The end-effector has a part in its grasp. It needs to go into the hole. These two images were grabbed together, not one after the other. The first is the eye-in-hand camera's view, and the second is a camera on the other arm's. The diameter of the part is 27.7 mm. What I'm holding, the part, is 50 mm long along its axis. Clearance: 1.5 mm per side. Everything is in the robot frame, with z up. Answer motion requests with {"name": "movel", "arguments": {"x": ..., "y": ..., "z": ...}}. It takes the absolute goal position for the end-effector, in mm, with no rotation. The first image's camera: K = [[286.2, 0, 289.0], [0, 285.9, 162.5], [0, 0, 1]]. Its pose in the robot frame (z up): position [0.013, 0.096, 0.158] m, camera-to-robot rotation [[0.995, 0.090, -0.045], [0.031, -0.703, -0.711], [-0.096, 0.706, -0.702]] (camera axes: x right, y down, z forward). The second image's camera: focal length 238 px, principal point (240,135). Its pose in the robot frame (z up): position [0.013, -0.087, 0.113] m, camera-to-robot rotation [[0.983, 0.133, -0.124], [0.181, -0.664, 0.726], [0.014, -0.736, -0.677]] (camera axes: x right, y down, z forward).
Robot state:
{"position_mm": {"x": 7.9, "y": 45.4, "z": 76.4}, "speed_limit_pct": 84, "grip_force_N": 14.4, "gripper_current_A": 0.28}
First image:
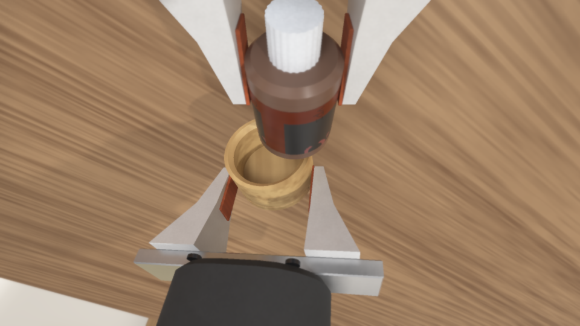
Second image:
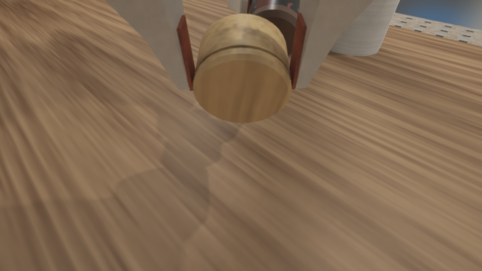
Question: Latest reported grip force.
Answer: 14.4 N
